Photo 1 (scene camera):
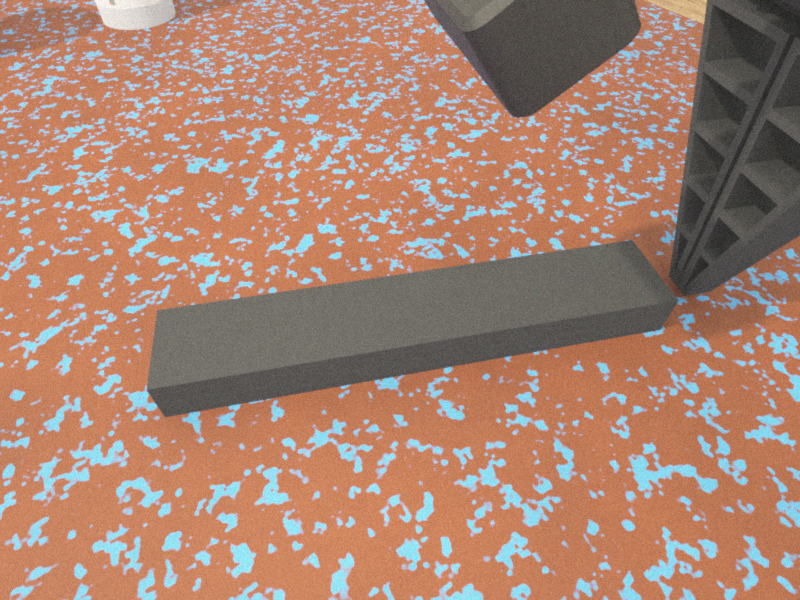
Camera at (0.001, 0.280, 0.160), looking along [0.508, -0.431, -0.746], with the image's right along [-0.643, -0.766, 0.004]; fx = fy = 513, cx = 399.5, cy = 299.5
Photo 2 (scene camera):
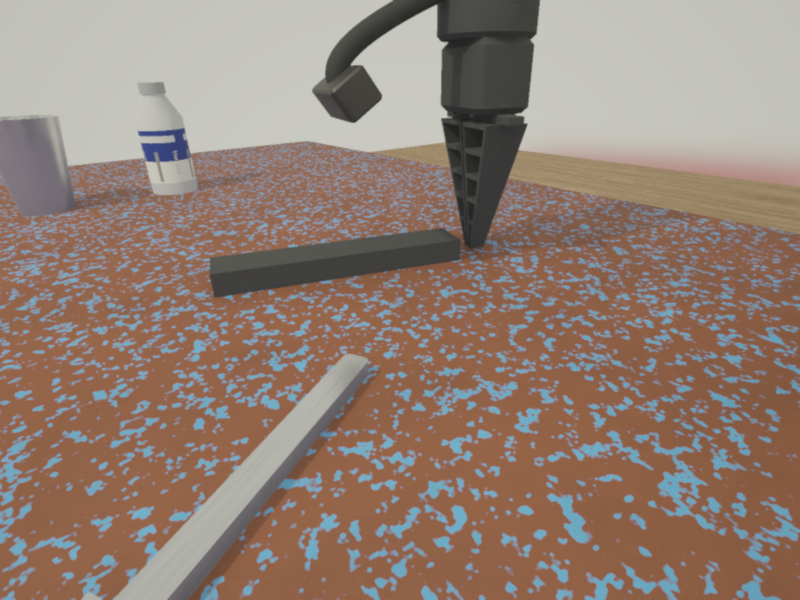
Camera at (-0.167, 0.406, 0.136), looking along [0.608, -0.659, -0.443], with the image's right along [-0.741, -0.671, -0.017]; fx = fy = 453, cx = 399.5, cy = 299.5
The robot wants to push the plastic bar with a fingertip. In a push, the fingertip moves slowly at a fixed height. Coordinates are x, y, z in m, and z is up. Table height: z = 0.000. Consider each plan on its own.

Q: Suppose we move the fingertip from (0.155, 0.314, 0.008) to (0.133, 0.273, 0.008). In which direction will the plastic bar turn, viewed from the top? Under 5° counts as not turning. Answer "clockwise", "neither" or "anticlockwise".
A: neither

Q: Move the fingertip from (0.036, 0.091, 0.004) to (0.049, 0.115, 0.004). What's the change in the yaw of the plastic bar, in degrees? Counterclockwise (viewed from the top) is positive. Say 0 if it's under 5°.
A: 0

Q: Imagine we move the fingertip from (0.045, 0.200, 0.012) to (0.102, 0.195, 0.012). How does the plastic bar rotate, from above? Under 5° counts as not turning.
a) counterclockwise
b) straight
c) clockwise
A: b

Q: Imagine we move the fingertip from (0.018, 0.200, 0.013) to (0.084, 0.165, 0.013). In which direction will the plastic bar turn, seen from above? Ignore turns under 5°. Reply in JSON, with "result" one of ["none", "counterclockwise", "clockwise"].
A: {"result": "counterclockwise"}
